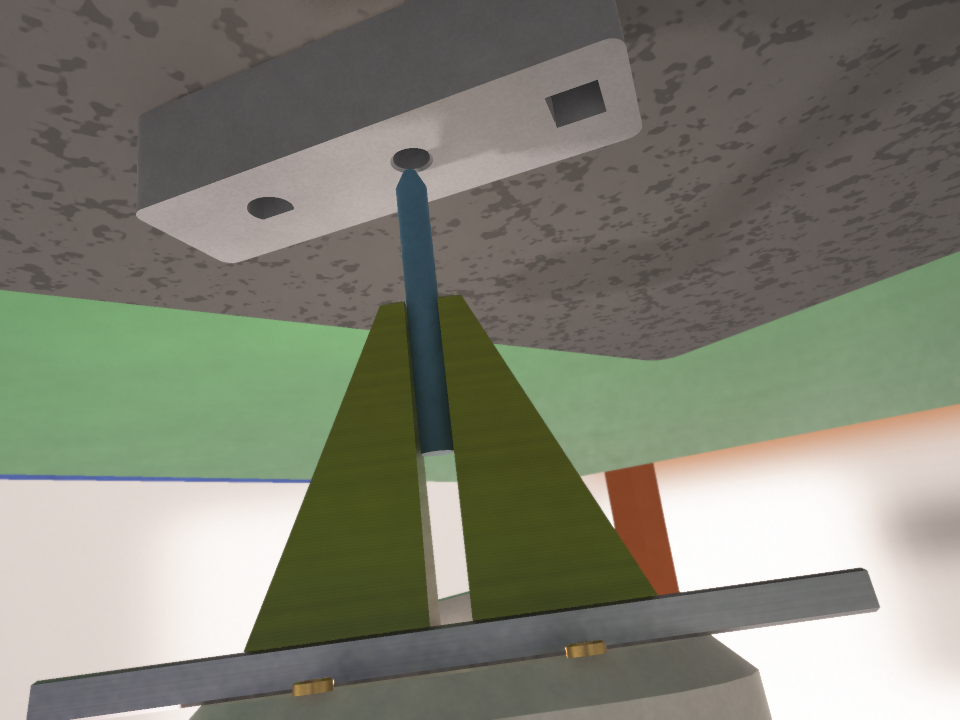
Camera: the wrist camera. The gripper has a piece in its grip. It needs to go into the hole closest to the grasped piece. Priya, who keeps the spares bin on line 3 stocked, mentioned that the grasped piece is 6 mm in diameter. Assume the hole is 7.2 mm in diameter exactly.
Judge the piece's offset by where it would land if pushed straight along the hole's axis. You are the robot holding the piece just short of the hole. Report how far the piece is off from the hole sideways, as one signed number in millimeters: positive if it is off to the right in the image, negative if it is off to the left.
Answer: -0.7 mm
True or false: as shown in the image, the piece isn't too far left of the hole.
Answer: False
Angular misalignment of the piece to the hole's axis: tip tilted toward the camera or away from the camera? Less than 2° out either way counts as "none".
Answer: none
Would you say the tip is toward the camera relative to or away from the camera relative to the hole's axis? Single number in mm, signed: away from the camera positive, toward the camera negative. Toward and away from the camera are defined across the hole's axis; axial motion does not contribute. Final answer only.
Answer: +1.6
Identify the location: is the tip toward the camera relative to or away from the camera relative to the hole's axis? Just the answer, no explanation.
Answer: Away
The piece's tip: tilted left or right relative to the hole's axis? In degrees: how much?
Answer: 1° right
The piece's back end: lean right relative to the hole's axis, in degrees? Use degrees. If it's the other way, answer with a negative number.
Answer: -1
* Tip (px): (409, 172)
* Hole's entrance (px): (411, 161)
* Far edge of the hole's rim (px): (412, 171)
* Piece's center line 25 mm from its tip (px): (421, 291)
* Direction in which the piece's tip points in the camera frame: [-0.12, -0.96, 0.27]
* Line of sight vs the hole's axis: 56°
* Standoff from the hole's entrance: 1.5 mm
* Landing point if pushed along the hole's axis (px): (408, 166)
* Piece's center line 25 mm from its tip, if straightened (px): (423, 290)
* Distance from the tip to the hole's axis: 1.8 mm
